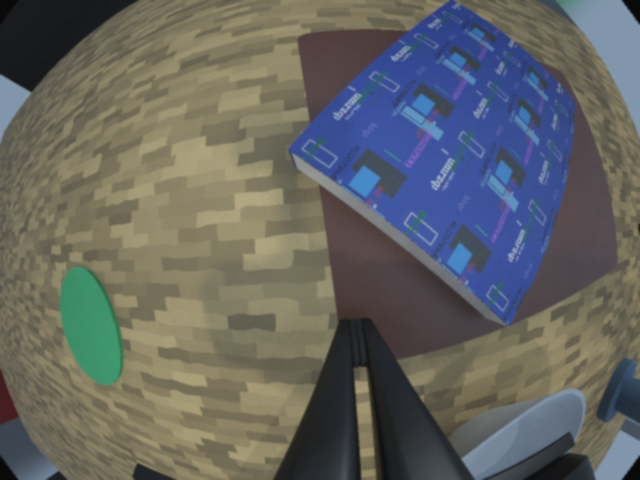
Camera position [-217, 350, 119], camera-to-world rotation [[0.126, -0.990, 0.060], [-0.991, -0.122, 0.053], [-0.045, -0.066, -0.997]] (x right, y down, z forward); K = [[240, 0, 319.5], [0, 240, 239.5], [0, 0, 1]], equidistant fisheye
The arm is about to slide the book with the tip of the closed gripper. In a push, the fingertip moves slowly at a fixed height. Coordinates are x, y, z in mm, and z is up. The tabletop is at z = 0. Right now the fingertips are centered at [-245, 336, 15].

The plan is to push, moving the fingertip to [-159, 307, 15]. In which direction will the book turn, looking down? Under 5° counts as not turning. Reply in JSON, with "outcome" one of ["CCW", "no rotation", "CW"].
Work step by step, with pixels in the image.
The push goes from [354, 320] to [429, 147].
In the image, it goes mostly up.
The center of mass is at [487, 112]. Projected to the push's height, it's at [490, 109].
The push's line passes left of the center of mass.
Pushing up, left of the center of mass, turns it clockwise.
Answer: {"outcome": "CW"}

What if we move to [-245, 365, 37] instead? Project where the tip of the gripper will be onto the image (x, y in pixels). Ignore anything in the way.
[278, 325]

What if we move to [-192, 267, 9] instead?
[488, 225]
